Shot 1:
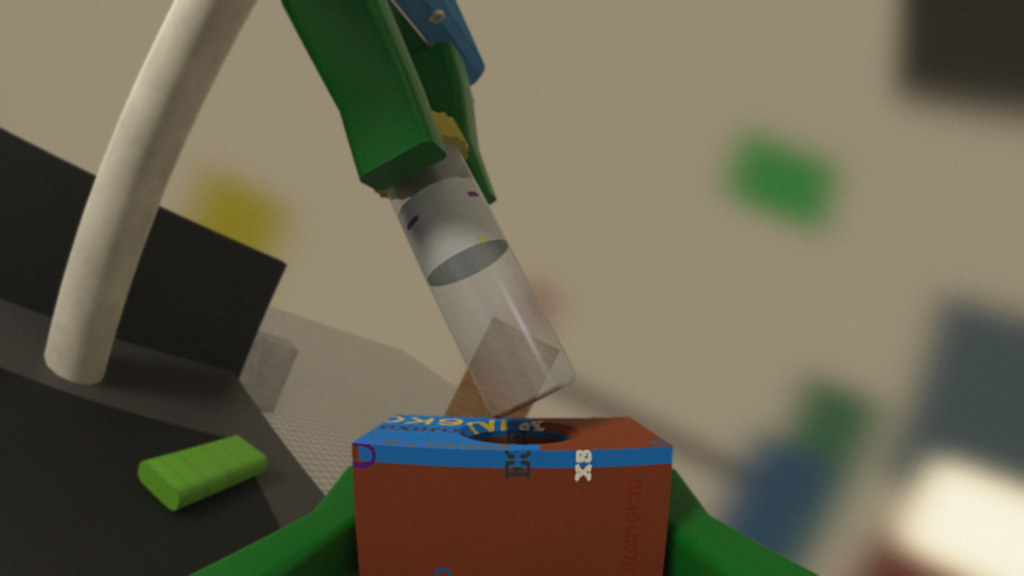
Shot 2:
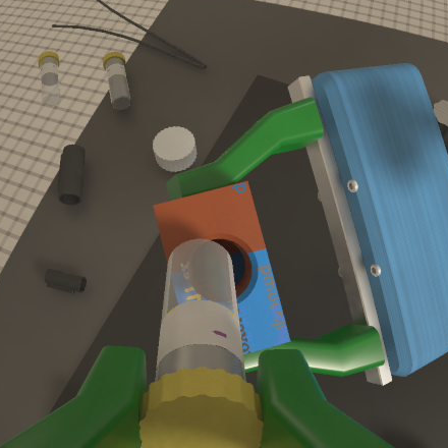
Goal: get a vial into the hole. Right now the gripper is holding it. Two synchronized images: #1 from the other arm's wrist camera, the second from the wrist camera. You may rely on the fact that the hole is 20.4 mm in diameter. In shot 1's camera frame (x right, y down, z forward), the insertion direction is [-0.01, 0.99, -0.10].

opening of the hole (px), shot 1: (519, 431)
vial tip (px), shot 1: (536, 399)
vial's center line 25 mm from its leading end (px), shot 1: (482, 293)
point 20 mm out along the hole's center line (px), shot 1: (520, 328)
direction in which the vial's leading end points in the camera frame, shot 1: [0.45, 0.87, -0.20]
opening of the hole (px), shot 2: (220, 270)
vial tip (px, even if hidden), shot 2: (200, 265)
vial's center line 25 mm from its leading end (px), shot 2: (200, 314)
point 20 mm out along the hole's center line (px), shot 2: (222, 275)
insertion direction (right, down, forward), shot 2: [-0.02, 0.18, 0.98]
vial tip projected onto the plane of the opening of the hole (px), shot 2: (200, 264)
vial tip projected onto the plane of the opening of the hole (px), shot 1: (536, 426)
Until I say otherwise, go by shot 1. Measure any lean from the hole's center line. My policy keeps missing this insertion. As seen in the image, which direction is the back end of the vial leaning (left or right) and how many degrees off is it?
Left, 27.5 degrees
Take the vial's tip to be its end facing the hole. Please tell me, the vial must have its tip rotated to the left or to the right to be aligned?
To the left.
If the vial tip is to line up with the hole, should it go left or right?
left
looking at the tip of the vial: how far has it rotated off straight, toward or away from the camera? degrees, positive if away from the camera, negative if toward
-6.2°
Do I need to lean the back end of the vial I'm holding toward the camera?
Yes.
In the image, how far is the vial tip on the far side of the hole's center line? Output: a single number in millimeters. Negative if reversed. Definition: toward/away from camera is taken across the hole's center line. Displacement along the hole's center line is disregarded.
5.8
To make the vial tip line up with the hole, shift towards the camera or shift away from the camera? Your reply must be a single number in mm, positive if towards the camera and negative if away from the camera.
5.8
